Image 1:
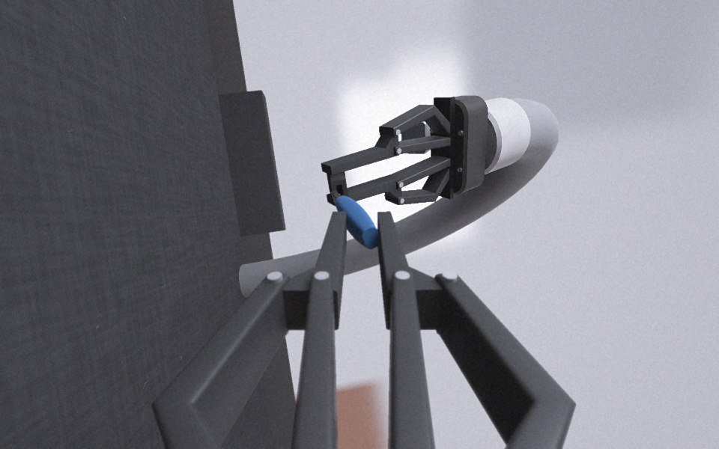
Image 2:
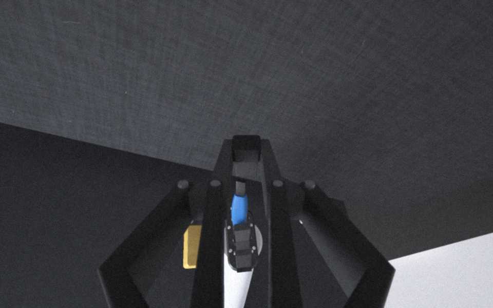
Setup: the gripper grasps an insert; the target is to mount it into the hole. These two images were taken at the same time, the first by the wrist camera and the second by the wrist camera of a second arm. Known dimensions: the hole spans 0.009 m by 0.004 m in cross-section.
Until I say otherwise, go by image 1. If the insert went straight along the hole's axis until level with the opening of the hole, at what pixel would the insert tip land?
[332, 186]
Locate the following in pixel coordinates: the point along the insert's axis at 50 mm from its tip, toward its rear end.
[356, 221]
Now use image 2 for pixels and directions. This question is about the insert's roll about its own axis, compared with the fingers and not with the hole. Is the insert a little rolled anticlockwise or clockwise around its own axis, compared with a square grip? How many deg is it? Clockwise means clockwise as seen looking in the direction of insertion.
Anticlockwise, 19.2°
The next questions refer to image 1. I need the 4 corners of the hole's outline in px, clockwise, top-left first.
[336, 185], [341, 184], [343, 196], [337, 197]
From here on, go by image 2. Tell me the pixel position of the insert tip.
[241, 180]
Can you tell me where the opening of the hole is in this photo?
[246, 170]
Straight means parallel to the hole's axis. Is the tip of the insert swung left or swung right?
It's swung right.
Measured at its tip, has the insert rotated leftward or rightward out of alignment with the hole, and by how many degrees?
Rightward, 3.4°
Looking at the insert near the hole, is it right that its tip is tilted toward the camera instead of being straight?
No
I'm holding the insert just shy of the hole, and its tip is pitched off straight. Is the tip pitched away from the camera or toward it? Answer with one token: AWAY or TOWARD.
AWAY
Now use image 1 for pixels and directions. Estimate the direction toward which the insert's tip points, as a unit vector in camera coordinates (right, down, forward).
[-0.29, -0.33, 0.90]
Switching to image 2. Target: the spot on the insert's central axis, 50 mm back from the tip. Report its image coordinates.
[239, 212]
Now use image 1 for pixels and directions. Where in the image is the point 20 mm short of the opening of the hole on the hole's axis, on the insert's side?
[342, 200]
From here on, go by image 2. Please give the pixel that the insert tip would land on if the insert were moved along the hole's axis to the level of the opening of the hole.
[240, 165]
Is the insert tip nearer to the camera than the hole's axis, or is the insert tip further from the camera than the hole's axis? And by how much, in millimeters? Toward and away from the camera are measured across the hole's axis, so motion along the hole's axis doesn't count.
Further, 5 mm
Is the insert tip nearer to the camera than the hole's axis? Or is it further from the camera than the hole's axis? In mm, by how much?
Further, 5 mm
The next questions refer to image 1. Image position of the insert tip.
[335, 196]
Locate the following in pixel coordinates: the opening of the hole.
[339, 190]
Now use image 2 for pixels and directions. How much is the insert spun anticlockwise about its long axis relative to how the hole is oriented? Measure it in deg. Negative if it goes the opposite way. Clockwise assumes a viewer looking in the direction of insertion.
12.0
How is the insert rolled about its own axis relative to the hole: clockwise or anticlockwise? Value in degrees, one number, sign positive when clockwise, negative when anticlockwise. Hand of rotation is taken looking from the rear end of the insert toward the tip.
-12.0
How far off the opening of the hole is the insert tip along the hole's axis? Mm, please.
23 mm
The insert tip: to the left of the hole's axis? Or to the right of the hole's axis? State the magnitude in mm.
Left, 4 mm
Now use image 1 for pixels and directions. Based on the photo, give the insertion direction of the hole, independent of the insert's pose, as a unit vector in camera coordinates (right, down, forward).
[-0.15, -0.42, 0.90]
